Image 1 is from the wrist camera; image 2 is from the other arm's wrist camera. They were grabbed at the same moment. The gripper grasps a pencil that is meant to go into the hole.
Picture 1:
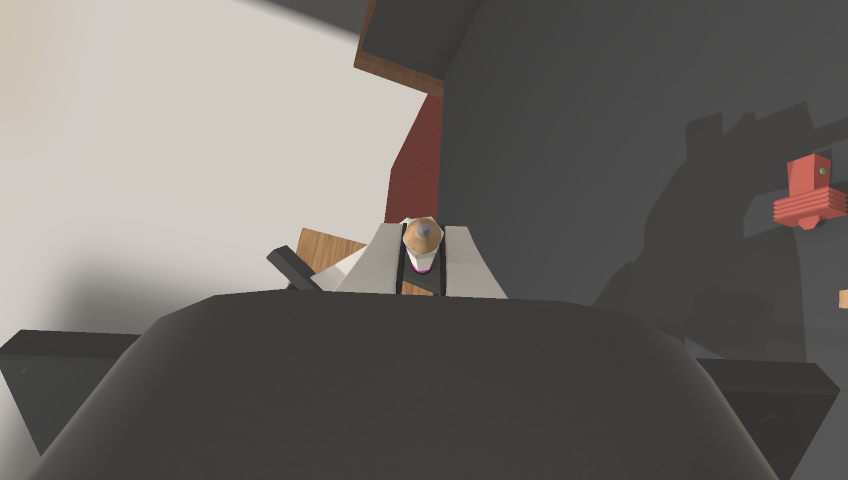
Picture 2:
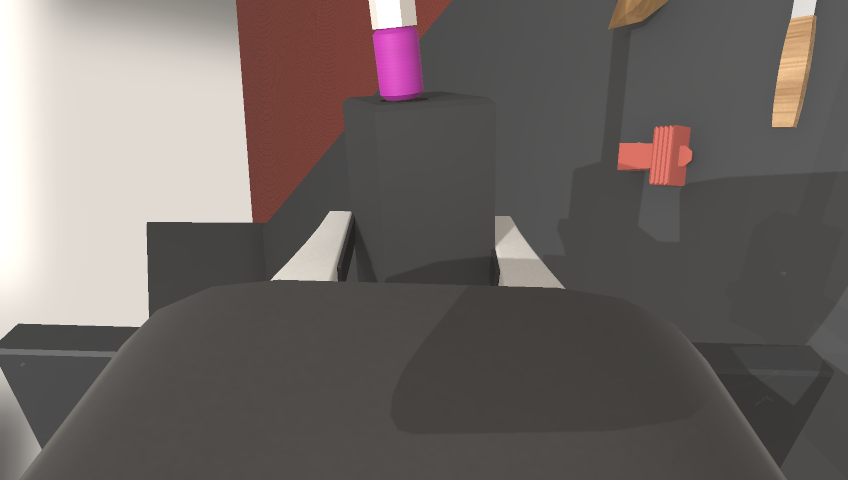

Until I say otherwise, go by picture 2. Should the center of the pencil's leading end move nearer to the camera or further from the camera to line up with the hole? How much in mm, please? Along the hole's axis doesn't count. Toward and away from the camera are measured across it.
Nearer, 0.1 mm
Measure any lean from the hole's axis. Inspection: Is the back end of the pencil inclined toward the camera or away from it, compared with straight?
The back end is inclined 3° toward the camera.
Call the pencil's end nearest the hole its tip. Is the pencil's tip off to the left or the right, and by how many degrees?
The right, 4°
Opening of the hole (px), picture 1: (422, 263)
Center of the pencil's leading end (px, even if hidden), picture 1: (422, 262)
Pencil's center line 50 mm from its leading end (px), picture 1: (422, 255)
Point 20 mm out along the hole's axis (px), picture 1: (427, 261)
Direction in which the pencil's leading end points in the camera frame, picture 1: [-0.01, 0.09, 1.00]
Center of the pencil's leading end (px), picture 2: (402, 97)
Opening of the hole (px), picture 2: (404, 99)
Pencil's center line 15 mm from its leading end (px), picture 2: (393, 13)
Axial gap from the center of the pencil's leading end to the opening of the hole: 0.4 mm
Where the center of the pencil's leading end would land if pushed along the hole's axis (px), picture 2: (402, 100)
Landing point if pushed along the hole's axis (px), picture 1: (422, 262)
